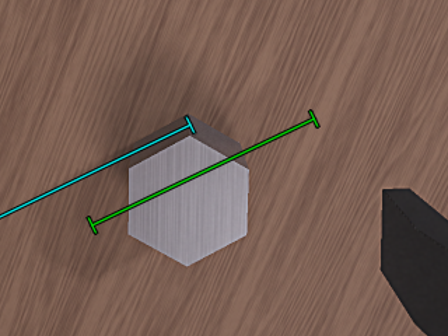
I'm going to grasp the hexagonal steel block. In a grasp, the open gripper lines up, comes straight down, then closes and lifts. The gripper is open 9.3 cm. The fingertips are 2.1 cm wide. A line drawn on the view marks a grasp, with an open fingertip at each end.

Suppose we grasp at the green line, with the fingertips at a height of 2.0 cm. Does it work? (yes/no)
yes
